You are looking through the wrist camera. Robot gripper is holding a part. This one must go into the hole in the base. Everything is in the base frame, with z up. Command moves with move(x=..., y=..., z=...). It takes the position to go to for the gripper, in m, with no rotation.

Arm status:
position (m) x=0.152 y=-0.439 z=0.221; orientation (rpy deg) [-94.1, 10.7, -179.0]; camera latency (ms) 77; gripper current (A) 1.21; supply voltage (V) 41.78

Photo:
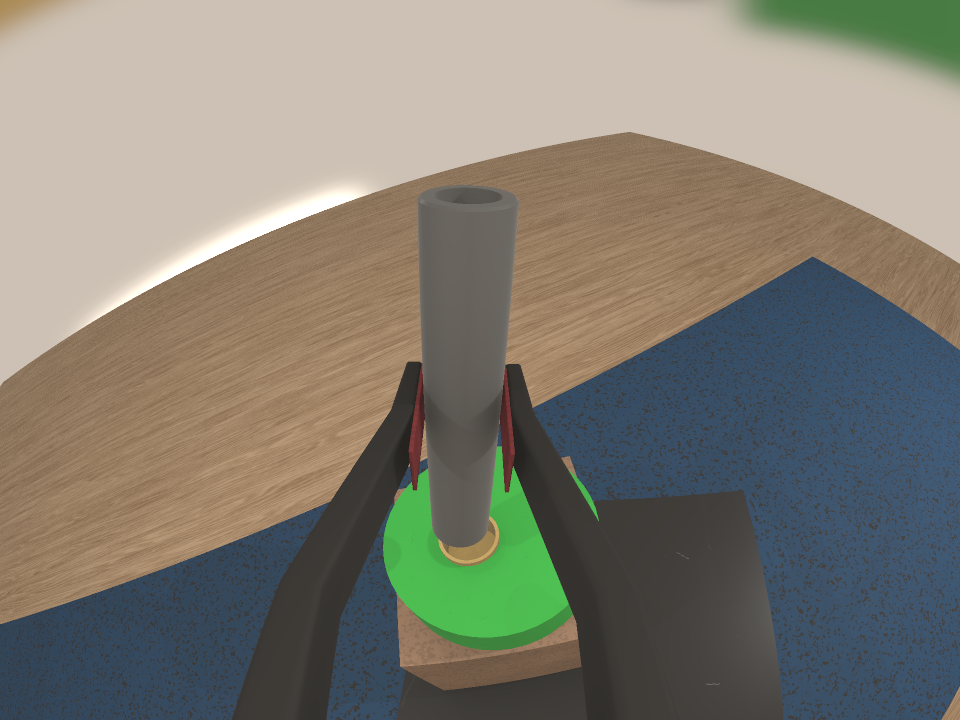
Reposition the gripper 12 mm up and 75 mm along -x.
move(x=0.077, y=-0.439, z=0.233)
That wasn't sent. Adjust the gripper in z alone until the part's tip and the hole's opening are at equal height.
move(x=0.152, y=-0.439, z=0.199)
